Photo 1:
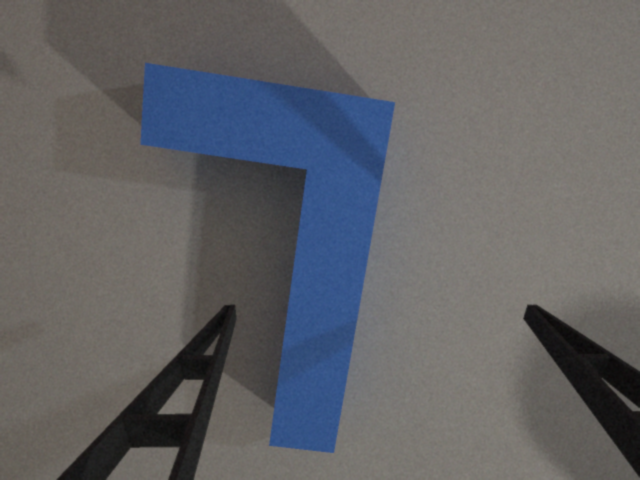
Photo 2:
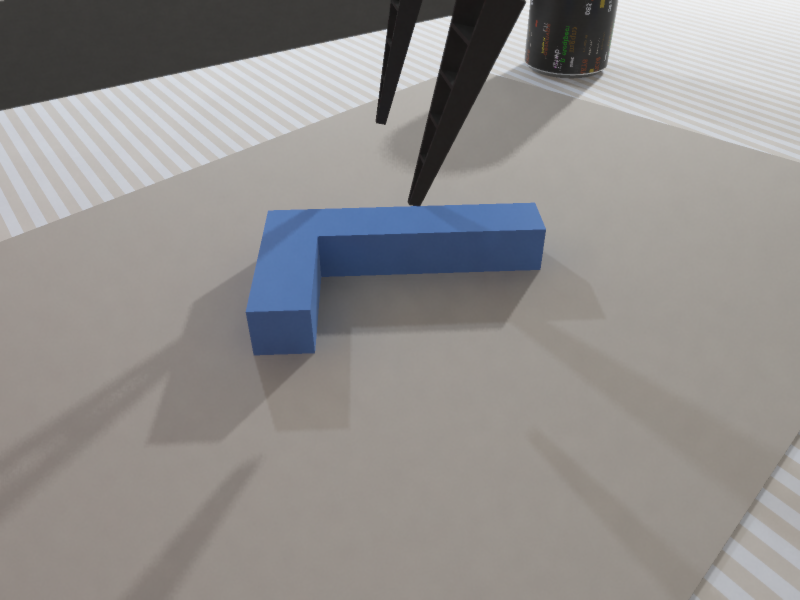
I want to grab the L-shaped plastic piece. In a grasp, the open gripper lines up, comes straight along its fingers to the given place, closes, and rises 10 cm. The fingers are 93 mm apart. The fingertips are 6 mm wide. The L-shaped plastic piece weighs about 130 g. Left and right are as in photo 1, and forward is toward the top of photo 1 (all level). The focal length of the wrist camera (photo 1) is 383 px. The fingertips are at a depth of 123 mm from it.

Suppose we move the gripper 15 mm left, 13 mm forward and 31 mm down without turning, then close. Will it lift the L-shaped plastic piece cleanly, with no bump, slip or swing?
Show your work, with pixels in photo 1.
Open fingertips: (211, 250) and (448, 251)
Their height above the table: 21 mm
Way in: clear.
The fingers overlap it by 5 mm from their tips.
Width at the pads: 28 mm
Once gripped, the pads press on it about 10° from head-on.
Weight: about 130 g
Center of mass: (300, 235)
The pads can hold that.
Answer: Yes.

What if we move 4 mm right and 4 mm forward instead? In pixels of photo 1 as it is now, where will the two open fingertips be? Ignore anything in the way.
(247, 298) and (538, 298)

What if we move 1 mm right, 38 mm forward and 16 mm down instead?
(244, 189) and (515, 190)
